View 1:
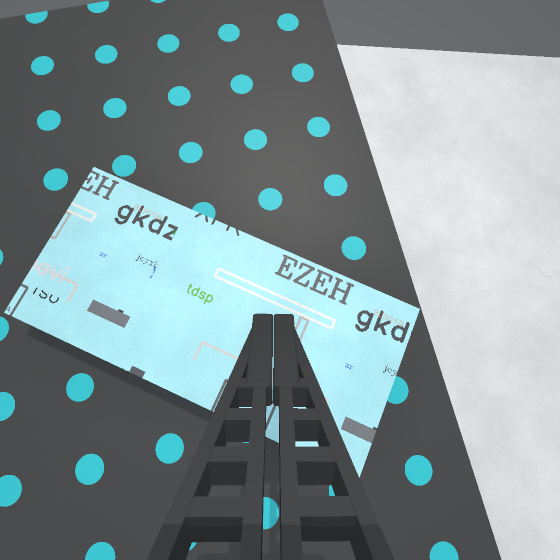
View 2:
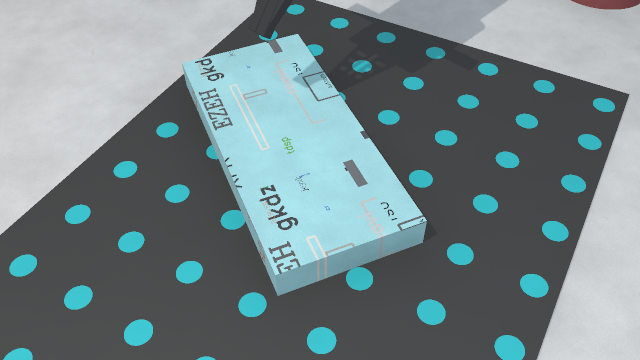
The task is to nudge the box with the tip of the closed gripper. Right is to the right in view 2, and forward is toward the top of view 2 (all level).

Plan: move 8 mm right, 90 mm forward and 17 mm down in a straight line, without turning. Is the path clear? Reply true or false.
true
